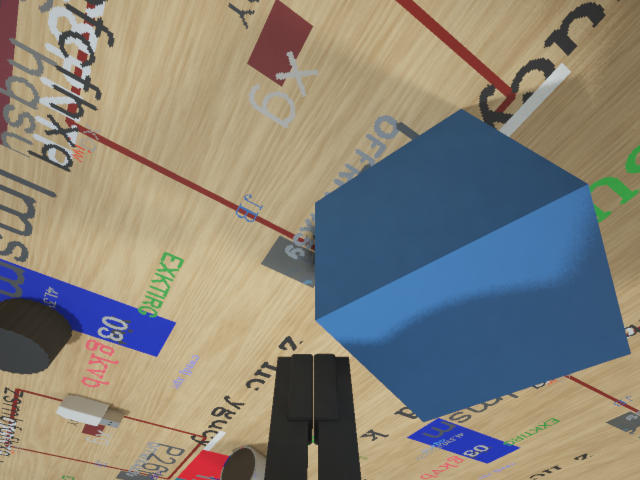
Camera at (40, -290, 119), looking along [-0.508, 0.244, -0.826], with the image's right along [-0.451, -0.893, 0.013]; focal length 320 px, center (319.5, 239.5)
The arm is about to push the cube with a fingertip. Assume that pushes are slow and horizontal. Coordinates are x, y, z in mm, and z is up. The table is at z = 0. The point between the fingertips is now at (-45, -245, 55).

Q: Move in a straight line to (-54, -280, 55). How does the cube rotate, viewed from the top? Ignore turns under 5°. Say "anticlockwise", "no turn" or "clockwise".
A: anticlockwise
